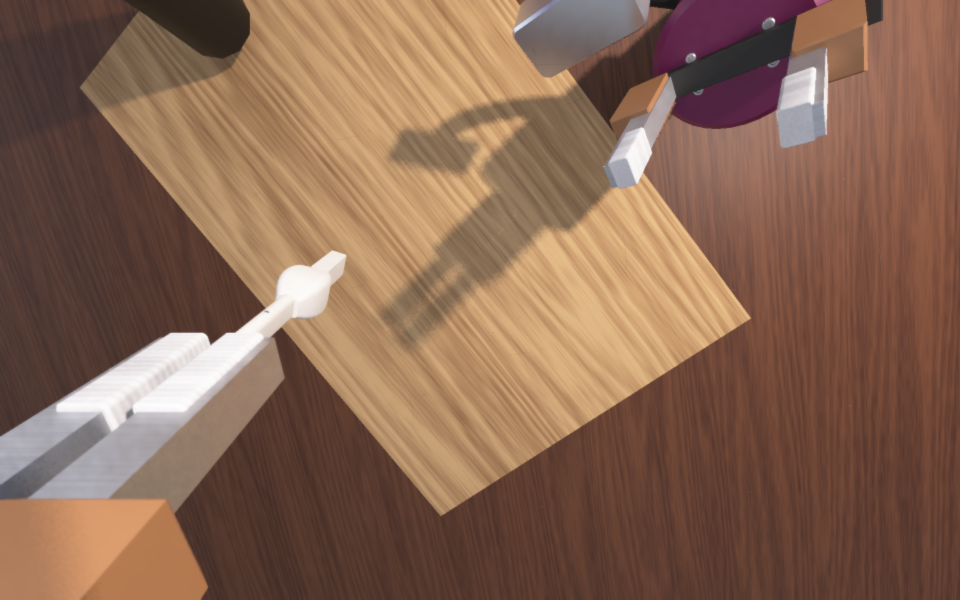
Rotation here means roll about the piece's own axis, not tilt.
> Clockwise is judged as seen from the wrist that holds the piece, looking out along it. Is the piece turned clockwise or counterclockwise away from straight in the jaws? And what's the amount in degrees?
clockwise, 18.7°
